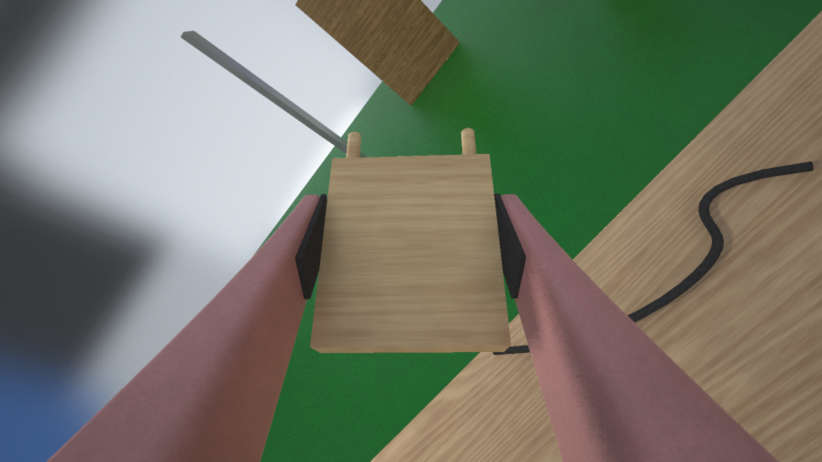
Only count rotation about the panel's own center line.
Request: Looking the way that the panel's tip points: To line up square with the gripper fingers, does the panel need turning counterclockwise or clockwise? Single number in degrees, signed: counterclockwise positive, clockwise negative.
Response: -3

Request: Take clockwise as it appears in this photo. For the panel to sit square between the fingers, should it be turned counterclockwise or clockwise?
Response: clockwise

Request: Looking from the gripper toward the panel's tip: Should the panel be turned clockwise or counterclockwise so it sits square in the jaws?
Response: clockwise

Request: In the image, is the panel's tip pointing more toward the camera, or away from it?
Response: away
